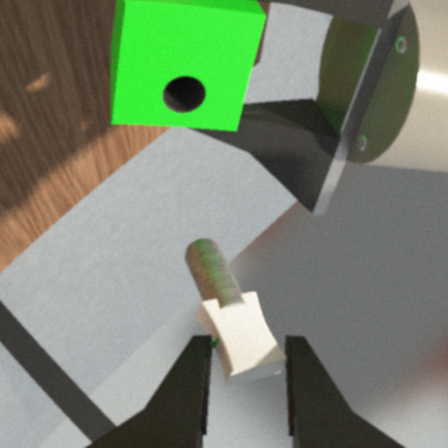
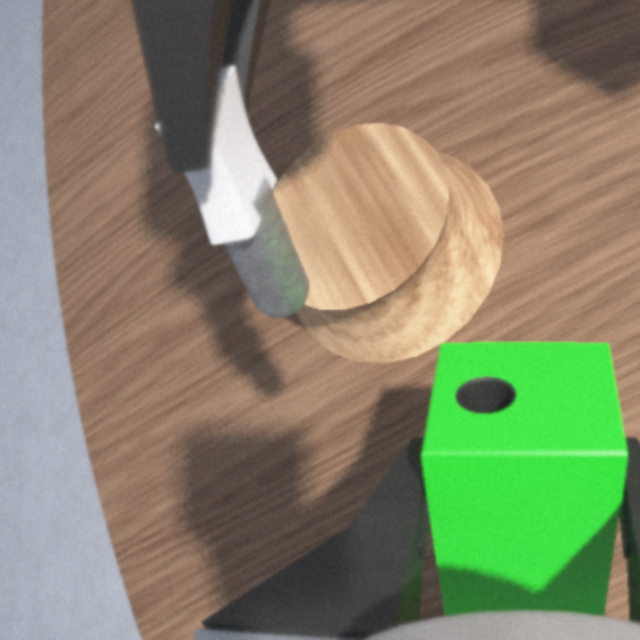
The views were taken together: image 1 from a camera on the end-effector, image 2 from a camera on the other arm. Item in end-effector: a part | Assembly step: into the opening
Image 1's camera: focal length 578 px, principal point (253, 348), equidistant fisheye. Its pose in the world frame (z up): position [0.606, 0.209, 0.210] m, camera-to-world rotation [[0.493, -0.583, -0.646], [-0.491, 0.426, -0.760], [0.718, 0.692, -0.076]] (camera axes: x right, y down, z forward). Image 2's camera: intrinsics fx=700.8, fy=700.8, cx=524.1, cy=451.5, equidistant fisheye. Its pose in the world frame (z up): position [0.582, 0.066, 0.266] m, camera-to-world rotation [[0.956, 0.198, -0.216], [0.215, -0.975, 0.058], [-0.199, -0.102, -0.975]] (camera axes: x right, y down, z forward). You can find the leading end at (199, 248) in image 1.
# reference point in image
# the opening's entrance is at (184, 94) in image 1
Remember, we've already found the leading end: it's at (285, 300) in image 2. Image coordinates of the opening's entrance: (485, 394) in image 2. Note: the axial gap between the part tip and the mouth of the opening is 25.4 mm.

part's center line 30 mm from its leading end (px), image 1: (241, 338)
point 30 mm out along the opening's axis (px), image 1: (197, 156)
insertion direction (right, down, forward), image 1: [-0.19, -0.80, 0.57]
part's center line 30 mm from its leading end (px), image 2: (220, 152)
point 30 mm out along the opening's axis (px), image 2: (480, 251)
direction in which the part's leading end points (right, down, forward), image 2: [0.09, 0.56, 0.82]
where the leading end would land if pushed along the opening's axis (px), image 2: (312, 417)
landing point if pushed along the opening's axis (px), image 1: (189, 190)

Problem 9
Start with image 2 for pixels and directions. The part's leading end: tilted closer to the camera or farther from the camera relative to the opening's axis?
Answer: farther

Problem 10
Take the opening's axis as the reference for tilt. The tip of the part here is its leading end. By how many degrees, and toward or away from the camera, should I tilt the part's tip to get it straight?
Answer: 12 degrees, toward the camera.

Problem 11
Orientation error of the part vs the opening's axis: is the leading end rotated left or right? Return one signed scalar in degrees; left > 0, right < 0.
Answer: -8

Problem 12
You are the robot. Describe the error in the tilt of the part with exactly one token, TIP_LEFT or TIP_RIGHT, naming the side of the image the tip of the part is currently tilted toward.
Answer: TIP_RIGHT

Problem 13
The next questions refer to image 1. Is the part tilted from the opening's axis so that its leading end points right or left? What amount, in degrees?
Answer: left, 11 degrees
